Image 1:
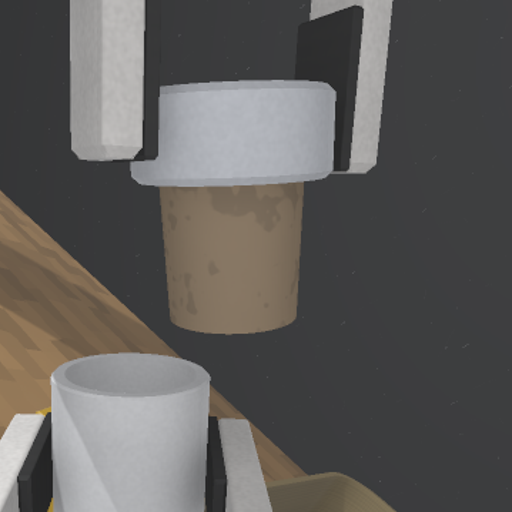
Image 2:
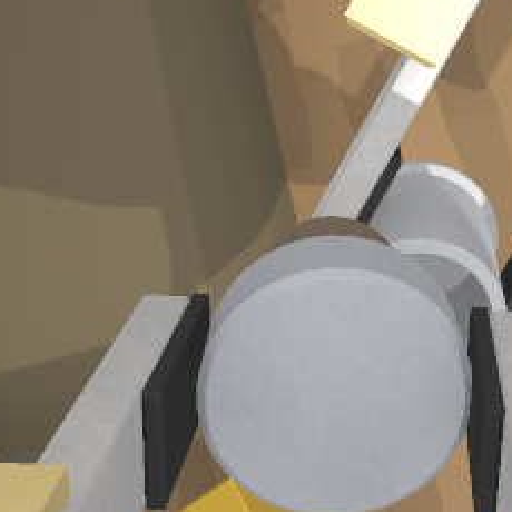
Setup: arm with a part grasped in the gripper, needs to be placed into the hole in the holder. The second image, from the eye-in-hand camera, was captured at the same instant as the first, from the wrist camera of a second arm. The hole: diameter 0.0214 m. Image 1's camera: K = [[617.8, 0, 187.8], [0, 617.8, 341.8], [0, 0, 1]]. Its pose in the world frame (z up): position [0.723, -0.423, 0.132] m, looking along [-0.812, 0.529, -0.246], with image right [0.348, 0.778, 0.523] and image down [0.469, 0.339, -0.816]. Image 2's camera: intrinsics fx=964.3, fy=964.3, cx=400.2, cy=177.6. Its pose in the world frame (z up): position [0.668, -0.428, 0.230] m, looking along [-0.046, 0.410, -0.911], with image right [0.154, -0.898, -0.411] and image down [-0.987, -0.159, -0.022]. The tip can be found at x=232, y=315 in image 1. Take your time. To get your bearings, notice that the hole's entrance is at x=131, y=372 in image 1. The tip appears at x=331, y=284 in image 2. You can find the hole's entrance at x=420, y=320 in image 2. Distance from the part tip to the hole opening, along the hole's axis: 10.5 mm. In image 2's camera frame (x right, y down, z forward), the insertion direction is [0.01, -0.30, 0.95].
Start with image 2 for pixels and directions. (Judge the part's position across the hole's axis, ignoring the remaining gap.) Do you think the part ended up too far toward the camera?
Yes
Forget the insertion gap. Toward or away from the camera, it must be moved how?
Away from the camera
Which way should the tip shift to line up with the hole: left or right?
right
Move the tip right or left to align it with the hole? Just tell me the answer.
right
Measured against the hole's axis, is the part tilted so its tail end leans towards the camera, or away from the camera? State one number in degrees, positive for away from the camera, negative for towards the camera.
-2
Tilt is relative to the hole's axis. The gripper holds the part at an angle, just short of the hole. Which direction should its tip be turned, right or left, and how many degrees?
Right, 6 degrees
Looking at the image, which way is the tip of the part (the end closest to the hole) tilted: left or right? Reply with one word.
left
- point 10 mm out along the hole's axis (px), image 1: x=132, y=311
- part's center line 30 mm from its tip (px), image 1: x=230, y=107
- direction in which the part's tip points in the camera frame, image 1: [0.04, 0.95, 0.31]
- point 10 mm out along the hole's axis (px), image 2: x=421, y=352
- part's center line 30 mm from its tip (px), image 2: x=336, y=391
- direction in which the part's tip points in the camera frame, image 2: [-0.09, -0.27, 0.96]
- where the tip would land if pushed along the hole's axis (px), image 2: x=337, y=255
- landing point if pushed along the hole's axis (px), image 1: x=229, y=380
